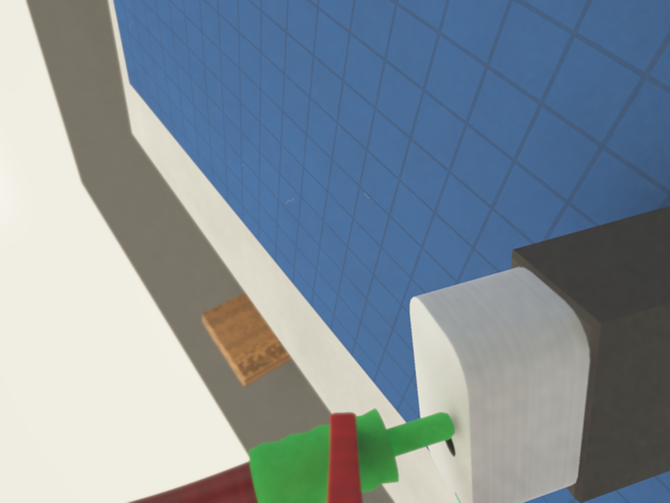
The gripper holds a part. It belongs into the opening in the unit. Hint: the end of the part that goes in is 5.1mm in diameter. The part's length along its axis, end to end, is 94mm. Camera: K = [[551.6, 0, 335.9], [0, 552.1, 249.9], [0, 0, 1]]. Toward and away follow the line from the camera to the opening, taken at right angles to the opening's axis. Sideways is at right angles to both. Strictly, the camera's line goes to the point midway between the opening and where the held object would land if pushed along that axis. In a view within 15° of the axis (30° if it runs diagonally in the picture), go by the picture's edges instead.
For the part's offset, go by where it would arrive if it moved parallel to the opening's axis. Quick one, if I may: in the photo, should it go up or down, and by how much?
Down, 3.0 mm

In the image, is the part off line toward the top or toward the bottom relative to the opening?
Toward the top

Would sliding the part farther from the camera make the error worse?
No

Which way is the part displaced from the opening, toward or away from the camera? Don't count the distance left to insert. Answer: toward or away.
toward
